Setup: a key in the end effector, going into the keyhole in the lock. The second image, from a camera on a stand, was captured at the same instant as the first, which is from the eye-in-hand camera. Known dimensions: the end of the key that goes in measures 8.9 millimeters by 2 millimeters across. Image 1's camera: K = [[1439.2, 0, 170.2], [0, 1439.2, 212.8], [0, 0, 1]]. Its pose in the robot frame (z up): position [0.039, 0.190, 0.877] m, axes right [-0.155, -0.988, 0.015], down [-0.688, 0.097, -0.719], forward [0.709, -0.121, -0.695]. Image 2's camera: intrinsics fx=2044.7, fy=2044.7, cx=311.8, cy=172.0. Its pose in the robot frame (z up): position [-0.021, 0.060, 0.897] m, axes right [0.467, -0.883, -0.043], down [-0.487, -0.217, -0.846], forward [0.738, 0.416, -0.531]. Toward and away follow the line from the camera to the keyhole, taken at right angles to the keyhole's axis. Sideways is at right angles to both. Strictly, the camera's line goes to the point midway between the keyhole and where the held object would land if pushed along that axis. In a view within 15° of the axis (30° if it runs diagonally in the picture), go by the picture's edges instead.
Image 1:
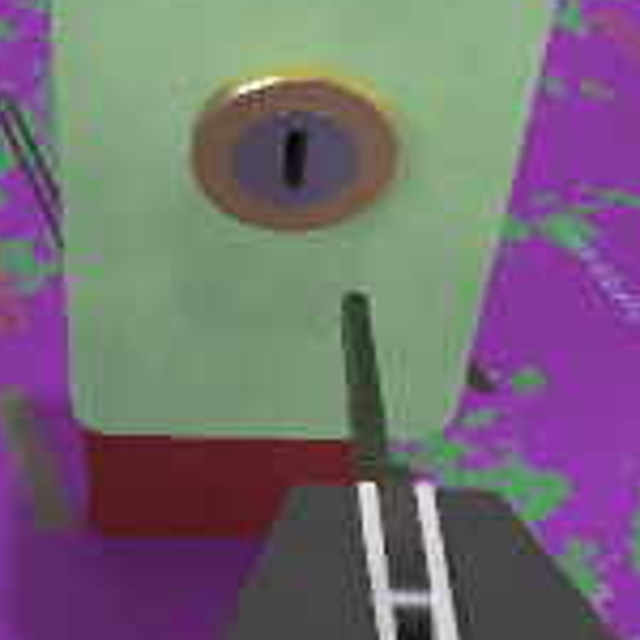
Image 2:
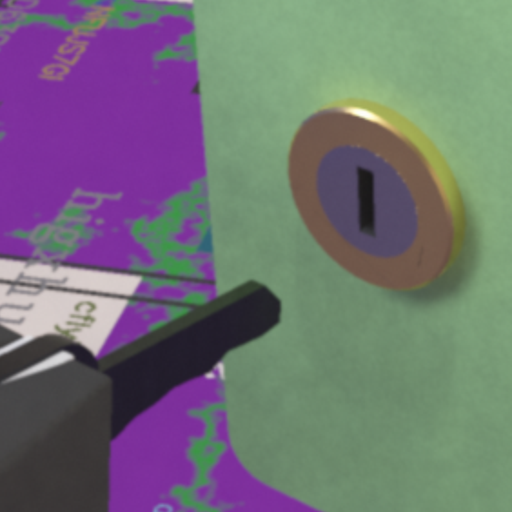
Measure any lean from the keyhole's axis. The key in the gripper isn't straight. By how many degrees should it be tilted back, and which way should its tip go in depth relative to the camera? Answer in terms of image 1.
9°, tip toward the camera
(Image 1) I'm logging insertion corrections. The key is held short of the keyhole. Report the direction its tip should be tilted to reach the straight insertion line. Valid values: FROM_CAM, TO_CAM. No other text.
TO_CAM
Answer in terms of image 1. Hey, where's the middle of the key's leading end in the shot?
(350, 309)
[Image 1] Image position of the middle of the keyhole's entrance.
(295, 160)
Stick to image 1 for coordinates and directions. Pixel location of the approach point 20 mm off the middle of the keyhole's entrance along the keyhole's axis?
(304, 286)
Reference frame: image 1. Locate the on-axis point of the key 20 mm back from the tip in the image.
(367, 444)
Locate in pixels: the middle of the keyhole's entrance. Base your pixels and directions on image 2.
(366, 201)
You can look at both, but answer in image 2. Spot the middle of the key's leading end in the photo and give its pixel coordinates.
(273, 308)
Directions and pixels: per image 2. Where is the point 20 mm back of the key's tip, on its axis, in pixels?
(150, 375)
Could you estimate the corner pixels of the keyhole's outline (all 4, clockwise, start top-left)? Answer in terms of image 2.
(357, 165), (373, 171), (375, 237), (359, 231)
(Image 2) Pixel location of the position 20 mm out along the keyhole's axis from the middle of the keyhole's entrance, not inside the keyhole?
(260, 282)
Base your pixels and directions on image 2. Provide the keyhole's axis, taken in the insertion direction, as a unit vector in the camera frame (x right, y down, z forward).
[0.61, -0.44, 0.66]
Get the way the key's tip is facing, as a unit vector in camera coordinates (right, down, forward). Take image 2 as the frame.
[0.62, -0.29, 0.73]
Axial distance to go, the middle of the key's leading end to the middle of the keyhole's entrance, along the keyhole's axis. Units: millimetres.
23 mm
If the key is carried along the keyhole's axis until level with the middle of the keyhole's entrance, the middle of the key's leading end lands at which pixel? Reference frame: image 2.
(397, 211)
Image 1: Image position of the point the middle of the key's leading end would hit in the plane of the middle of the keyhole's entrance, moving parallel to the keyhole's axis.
(334, 159)
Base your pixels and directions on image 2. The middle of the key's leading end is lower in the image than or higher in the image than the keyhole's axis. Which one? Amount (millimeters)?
lower, 3 mm
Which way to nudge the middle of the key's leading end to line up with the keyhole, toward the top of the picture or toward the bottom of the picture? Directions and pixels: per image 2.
up
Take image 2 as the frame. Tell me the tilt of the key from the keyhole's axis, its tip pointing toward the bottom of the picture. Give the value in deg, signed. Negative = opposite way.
7
